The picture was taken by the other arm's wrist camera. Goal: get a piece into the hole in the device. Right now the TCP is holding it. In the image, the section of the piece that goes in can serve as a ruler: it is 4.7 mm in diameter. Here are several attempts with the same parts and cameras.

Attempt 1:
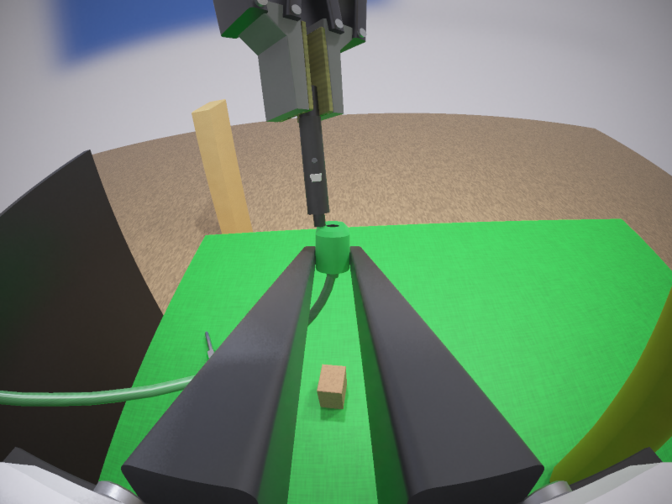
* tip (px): [320, 226]
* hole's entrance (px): [332, 225]

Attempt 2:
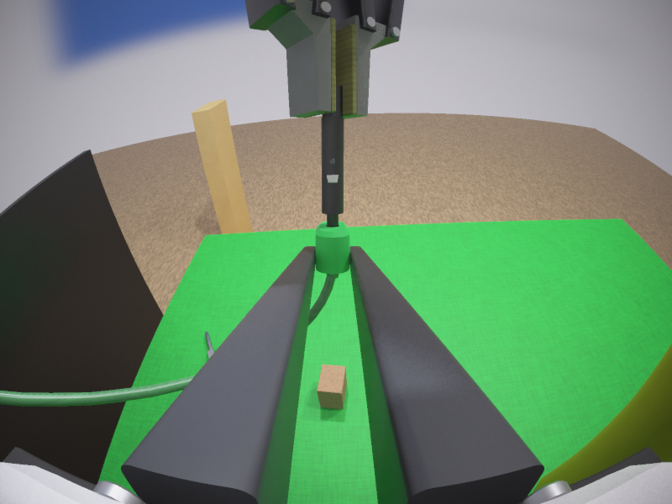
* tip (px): [332, 225]
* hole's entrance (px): [332, 225]

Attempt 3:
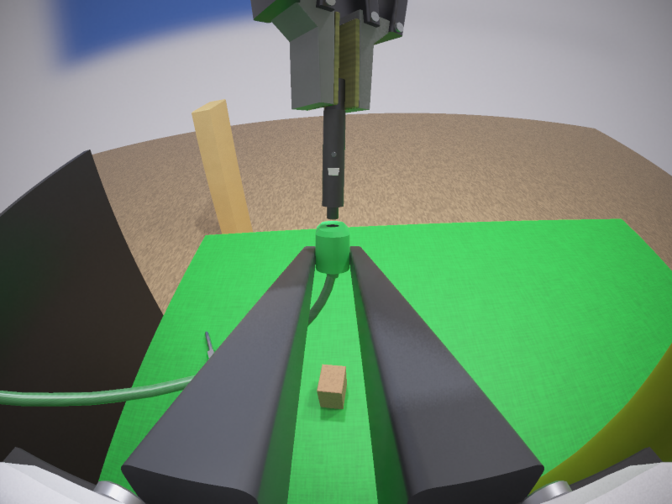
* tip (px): [332, 218]
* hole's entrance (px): [332, 225]

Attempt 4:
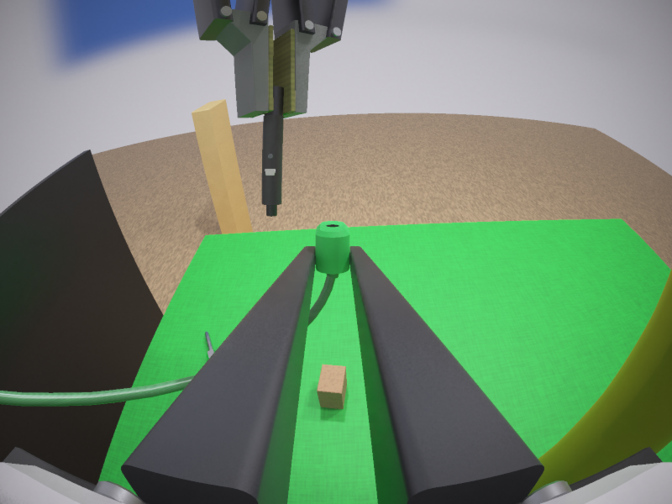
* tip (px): [271, 215]
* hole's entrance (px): [332, 225]

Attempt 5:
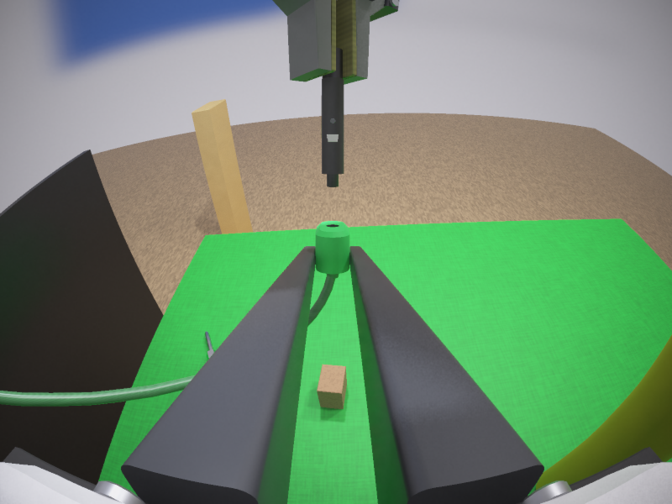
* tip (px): [332, 186]
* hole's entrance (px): [332, 225]

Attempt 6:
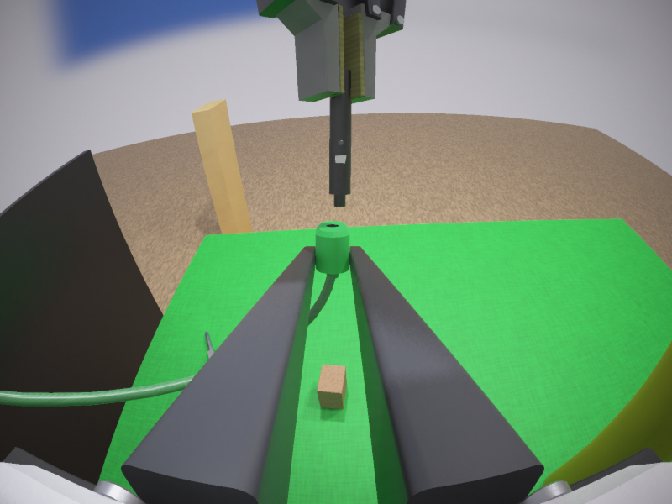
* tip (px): [339, 206]
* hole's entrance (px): [332, 225]

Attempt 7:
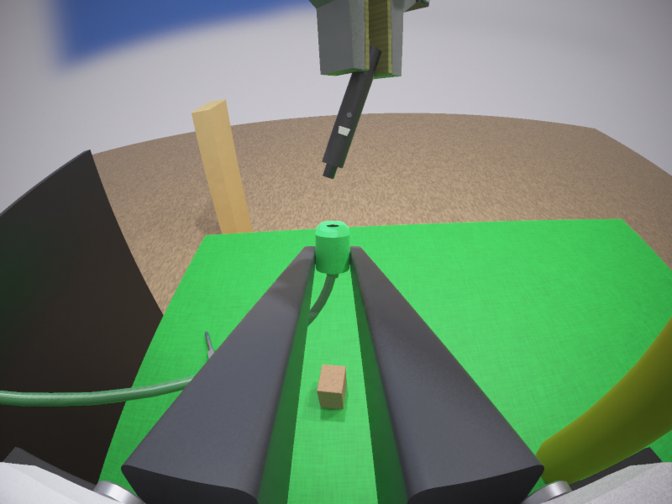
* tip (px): [328, 177]
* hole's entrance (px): [332, 225]

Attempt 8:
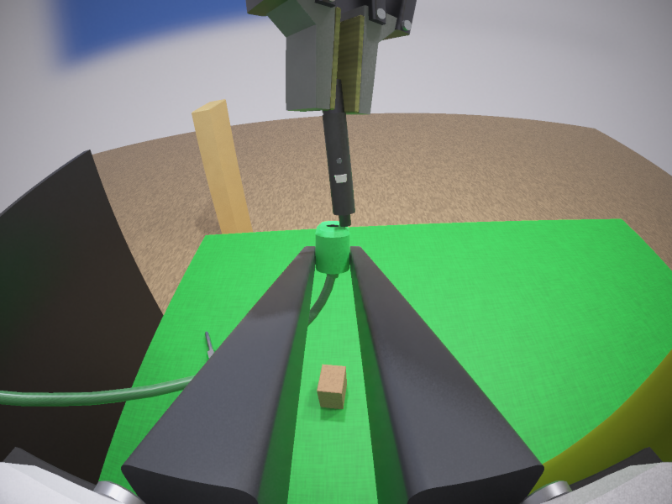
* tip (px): [345, 225]
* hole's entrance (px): [332, 225]
